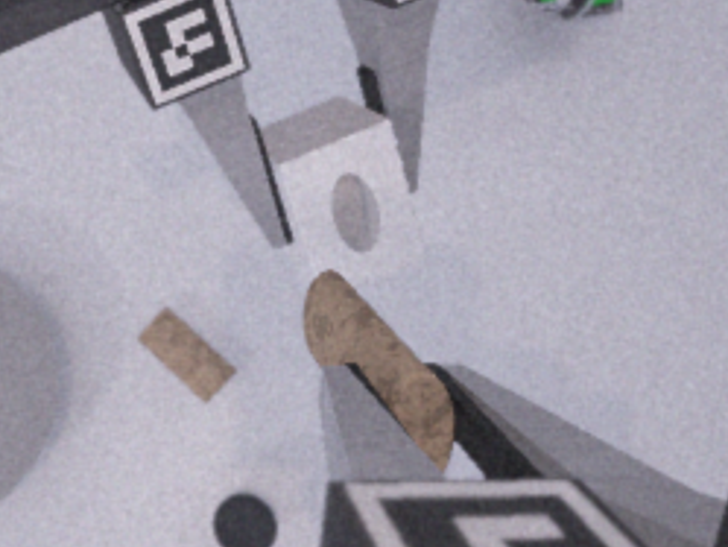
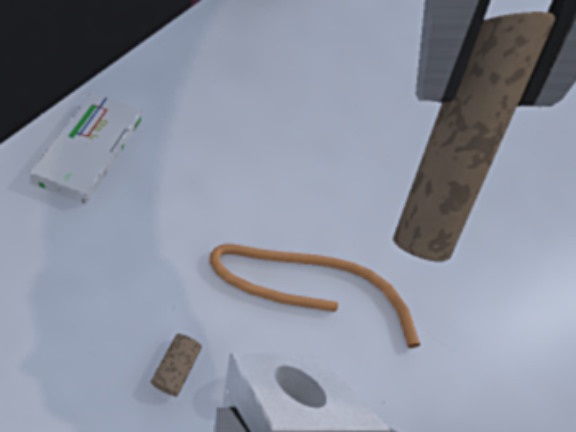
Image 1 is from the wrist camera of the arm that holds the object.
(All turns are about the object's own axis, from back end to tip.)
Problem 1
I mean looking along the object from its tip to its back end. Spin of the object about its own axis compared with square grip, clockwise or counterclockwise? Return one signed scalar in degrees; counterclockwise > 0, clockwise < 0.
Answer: -7
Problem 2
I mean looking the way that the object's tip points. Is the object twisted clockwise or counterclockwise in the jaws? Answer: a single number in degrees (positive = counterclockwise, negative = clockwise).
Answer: +7
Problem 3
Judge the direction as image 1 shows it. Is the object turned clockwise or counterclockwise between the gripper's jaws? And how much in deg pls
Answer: Counterclockwise, 7 deg
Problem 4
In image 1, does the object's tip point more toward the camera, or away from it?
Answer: Away
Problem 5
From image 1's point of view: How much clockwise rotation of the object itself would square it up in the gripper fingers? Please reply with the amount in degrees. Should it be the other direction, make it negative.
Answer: +7
